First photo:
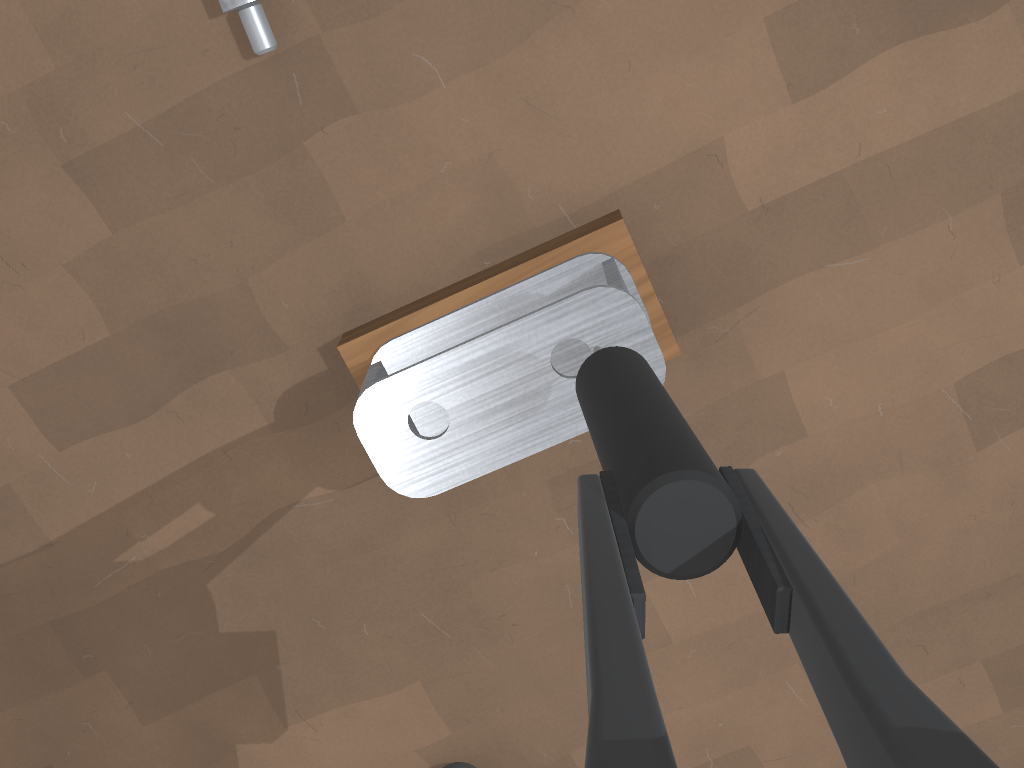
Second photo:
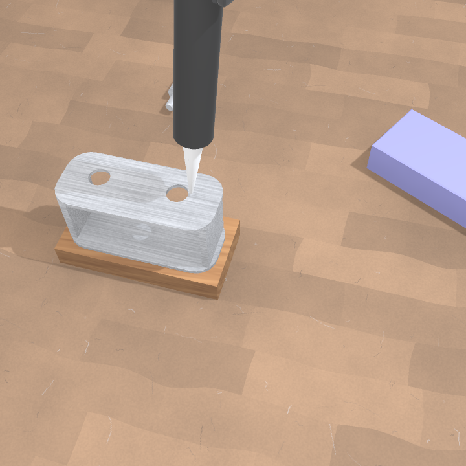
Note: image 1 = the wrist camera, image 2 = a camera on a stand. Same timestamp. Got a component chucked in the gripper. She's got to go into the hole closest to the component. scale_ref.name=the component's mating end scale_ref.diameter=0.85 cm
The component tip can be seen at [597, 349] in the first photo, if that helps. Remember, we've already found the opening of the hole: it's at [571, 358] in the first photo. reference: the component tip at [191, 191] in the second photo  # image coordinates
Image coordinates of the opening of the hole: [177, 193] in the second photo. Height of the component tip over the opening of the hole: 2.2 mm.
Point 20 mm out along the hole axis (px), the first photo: [576, 391]
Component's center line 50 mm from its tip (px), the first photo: [628, 413]
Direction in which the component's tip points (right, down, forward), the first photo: [-0.03, -0.25, 0.97]
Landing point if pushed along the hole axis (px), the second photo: [191, 195]
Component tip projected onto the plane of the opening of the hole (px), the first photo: [596, 346]
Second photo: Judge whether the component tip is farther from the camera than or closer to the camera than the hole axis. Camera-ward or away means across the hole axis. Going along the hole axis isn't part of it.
Closer
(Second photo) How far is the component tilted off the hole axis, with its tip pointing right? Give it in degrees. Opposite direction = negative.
-6
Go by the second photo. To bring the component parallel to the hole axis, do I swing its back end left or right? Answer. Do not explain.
Left
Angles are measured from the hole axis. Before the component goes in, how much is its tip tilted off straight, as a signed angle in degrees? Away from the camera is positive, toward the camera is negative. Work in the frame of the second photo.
-2°
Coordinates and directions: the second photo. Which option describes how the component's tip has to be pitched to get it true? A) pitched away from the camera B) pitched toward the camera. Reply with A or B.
A
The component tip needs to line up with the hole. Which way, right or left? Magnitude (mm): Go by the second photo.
Left, 5.6 mm
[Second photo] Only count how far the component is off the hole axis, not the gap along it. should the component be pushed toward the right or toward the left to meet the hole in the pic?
toward the left
